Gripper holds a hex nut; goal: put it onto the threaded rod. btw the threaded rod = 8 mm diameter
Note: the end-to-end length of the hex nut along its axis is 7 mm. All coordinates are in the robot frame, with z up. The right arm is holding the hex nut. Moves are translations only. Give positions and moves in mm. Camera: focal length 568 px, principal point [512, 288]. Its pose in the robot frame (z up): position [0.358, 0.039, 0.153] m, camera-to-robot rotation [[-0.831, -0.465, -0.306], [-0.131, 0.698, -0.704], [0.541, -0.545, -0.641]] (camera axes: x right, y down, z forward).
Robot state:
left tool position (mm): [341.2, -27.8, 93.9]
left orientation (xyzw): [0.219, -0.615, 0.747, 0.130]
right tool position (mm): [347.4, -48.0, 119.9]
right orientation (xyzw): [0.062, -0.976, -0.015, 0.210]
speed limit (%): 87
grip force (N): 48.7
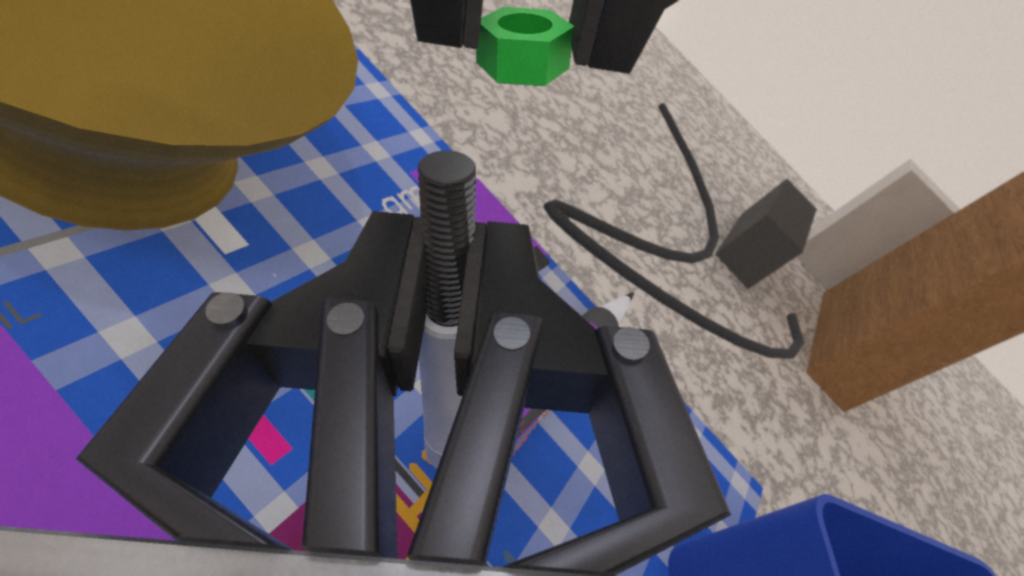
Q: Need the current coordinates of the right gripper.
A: [347.4, -48.0, 119.9]
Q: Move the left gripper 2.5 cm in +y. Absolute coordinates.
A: [341.2, -2.8, 93.9]
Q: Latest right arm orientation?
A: [0.062, -0.976, -0.015, 0.210]
